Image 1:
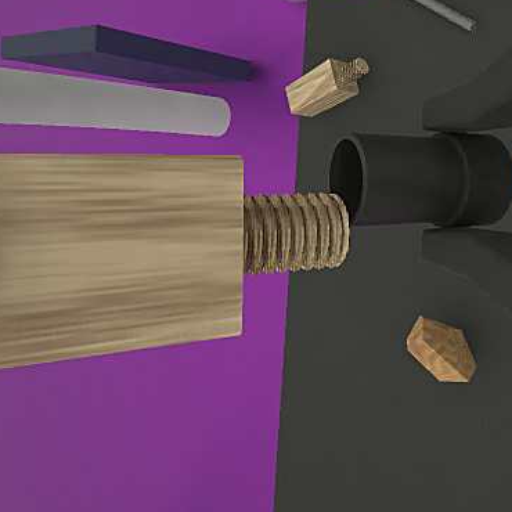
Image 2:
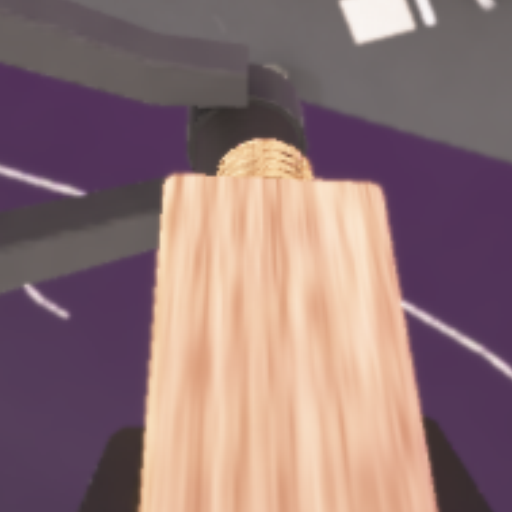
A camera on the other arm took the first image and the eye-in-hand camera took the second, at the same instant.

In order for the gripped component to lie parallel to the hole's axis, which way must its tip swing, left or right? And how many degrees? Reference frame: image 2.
left, 1°
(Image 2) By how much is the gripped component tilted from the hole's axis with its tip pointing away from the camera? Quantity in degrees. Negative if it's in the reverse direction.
0
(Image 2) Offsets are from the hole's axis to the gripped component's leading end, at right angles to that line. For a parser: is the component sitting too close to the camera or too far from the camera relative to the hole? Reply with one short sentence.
It is too close to the camera.
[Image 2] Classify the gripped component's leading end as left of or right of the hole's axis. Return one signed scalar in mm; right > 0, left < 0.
+3
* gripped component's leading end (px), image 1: (335, 229)
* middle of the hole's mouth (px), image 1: (345, 179)
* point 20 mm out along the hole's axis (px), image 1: (246, 179)
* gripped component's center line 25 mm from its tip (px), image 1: (207, 237)
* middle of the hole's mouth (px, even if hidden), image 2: (251, 224)
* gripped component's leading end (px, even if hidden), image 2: (263, 177)
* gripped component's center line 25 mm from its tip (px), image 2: (267, 276)
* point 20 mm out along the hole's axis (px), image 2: (256, 303)
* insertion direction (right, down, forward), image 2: [-0.04, -0.48, 0.88]
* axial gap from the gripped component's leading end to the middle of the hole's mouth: 2 mm
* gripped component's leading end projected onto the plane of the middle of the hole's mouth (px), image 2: (263, 172)
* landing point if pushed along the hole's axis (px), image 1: (342, 229)
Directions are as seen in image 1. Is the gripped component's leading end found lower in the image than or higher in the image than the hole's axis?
lower
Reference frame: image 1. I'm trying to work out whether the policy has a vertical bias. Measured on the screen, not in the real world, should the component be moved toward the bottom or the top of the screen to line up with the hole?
Top
